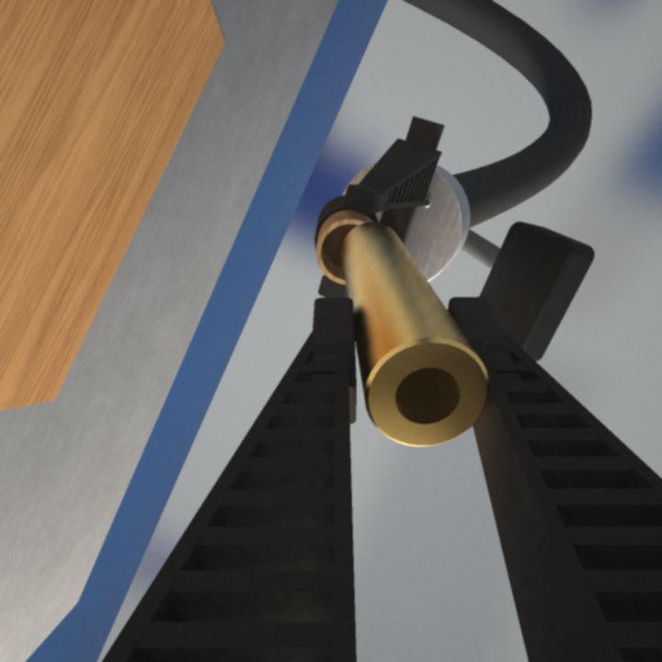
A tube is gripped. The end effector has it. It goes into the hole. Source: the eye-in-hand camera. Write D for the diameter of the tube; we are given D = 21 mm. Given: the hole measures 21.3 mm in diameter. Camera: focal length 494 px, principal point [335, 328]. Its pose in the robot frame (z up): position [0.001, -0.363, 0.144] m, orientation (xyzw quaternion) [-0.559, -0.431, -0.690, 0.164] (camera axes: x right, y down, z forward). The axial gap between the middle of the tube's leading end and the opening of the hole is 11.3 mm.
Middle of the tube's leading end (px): [371, 252]
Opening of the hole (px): [349, 252]
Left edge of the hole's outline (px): [320, 252]
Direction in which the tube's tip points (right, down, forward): [-0.03, -0.39, 0.92]
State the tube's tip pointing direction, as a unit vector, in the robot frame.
[0.31, 0.93, -0.18]
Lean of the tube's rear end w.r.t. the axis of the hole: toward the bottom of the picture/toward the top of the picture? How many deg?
0.0°
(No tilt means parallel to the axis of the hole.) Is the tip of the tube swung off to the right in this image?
No.
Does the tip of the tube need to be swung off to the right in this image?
Yes.
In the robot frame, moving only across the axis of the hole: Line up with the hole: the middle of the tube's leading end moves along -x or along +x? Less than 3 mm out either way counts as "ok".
+x
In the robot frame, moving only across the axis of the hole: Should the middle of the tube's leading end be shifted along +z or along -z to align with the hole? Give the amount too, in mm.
5.5 mm -z
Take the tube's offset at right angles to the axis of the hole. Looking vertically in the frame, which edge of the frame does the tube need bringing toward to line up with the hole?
The bottom edge
